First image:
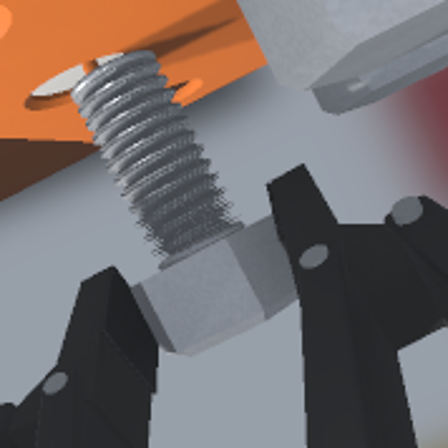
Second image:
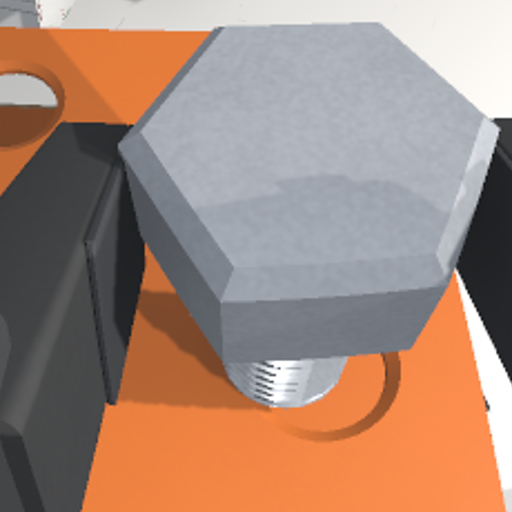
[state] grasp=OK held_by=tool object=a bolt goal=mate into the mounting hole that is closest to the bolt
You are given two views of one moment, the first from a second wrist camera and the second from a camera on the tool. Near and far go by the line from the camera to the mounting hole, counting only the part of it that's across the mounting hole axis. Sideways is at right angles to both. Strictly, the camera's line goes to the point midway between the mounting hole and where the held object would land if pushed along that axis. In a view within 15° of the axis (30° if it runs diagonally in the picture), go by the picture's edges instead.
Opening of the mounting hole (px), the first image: (81, 82)
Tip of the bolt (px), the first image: (111, 73)
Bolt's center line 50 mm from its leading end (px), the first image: (225, 292)
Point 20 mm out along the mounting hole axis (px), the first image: (120, 171)
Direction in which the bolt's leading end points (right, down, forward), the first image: [-0.46, -0.88, 0.15]
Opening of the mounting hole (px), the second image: (322, 366)
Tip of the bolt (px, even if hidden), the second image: (283, 352)
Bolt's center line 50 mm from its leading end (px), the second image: (311, 173)
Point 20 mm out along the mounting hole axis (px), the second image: (346, 318)
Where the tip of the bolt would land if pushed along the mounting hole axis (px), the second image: (283, 353)
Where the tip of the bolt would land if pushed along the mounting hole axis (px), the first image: (110, 70)

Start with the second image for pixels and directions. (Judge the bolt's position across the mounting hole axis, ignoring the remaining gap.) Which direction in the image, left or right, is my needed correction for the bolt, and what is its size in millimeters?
Right, 7 mm

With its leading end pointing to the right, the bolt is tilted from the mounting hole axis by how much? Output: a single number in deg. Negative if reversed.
+2.9

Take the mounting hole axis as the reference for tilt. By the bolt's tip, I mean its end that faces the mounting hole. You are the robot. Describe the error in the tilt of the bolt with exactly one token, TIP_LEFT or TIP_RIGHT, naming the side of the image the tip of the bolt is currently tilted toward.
TIP_RIGHT
